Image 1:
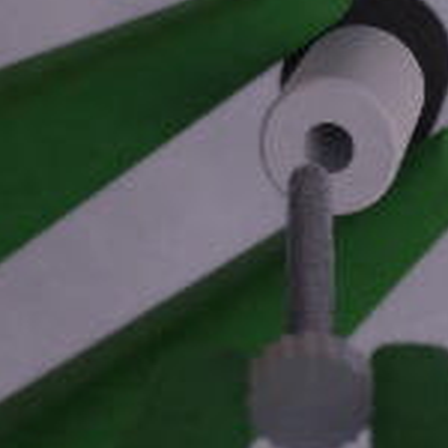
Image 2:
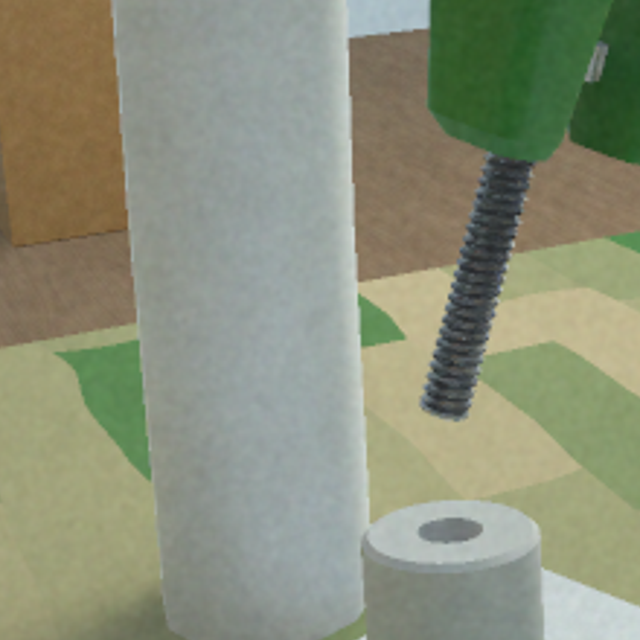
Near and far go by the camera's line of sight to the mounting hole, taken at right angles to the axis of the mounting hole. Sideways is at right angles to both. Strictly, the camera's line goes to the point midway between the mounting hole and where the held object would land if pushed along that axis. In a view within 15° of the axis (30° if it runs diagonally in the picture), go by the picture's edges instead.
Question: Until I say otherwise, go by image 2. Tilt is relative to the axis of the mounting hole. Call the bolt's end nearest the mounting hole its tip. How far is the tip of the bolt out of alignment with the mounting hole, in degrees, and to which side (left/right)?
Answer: 17 degrees, left
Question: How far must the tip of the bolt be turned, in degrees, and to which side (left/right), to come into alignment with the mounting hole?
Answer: 17 degrees, right
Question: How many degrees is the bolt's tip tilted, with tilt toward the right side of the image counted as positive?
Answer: -17°
